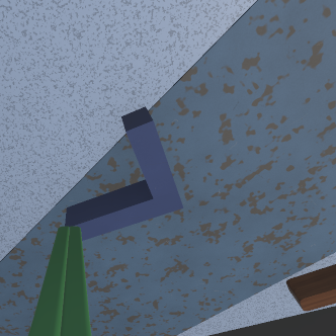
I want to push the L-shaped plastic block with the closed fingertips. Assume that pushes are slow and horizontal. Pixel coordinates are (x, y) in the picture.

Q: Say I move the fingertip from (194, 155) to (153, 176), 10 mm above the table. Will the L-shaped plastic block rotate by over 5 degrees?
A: No
